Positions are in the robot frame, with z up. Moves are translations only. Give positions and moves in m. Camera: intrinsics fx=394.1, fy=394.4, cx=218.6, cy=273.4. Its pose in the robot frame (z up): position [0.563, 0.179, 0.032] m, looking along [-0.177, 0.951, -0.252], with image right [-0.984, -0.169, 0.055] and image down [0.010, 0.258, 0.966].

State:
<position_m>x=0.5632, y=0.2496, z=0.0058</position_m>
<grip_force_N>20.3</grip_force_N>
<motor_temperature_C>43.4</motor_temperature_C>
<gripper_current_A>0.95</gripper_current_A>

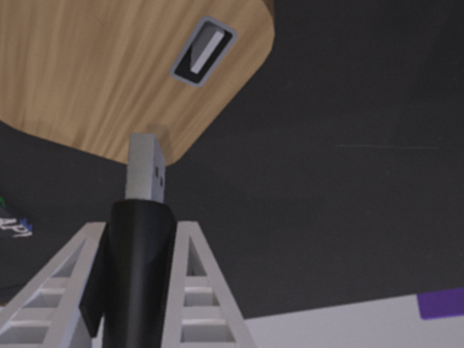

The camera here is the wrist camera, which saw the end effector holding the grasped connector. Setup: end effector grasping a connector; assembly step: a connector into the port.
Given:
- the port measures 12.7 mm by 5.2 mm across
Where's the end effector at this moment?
x=0.5632, y=0.2496, z=0.0058

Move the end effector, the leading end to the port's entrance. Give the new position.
x=0.5541, y=0.2394, z=-0.0061

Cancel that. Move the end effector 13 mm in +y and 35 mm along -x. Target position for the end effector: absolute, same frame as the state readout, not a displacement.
x=0.5282, y=0.2626, z=0.0058
